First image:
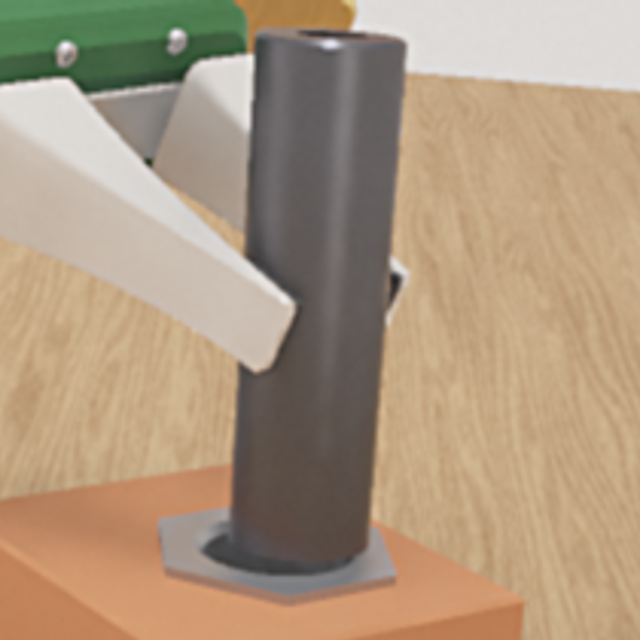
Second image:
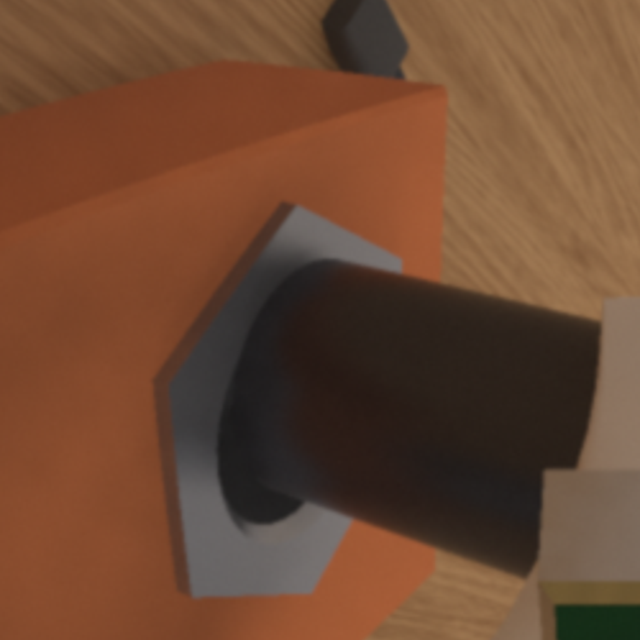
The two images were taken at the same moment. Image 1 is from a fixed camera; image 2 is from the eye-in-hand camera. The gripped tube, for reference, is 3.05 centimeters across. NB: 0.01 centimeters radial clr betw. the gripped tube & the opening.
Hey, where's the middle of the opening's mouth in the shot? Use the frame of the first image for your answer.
(275, 546)
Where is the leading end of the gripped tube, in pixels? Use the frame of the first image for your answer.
(298, 539)
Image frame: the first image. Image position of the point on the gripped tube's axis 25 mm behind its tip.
(306, 425)
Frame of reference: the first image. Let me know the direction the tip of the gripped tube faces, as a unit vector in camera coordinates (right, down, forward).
[-0.05, 0.92, 0.38]
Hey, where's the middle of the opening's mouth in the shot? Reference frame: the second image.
(302, 414)
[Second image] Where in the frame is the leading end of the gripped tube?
(312, 376)
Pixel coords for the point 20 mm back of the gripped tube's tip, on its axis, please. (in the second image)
(443, 415)
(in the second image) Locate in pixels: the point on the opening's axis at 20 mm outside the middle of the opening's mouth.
(435, 453)
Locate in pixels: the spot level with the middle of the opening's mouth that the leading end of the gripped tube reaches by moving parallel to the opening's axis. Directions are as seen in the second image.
(306, 374)
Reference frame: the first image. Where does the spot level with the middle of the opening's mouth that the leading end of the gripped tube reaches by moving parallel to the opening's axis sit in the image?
(298, 544)
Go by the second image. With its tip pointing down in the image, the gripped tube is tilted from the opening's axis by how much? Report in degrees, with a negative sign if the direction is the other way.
-1
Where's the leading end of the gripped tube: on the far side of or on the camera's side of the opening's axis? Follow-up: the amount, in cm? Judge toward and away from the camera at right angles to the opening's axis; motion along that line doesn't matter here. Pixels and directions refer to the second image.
0.17 cm to the camera's side
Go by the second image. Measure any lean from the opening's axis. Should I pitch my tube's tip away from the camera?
No.
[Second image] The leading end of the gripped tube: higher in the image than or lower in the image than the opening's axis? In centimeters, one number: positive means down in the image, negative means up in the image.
-0.51
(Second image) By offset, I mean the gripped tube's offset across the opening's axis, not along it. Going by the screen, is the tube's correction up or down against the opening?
The correction is down on the screen.
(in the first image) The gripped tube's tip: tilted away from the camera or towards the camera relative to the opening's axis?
towards
